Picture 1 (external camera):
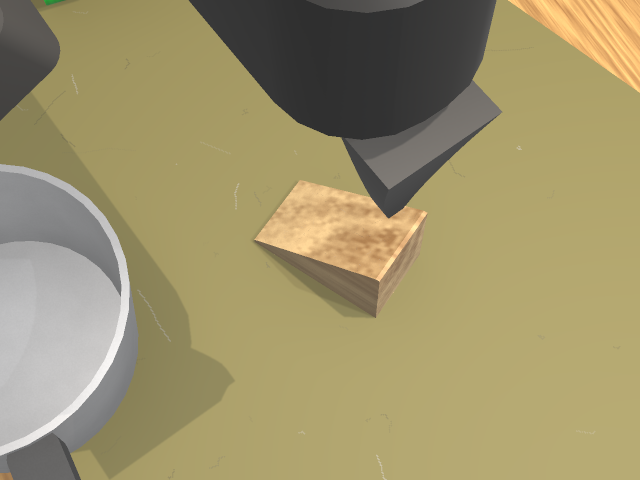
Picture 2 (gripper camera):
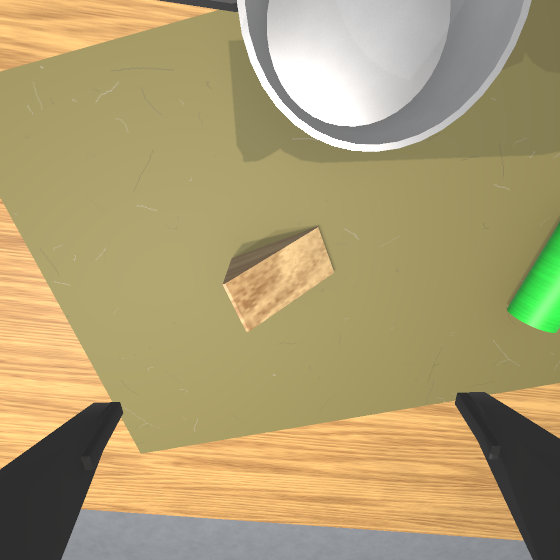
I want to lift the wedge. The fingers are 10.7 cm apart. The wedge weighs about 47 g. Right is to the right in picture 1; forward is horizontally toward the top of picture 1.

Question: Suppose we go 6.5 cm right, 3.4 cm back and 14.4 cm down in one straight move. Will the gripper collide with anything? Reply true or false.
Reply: true
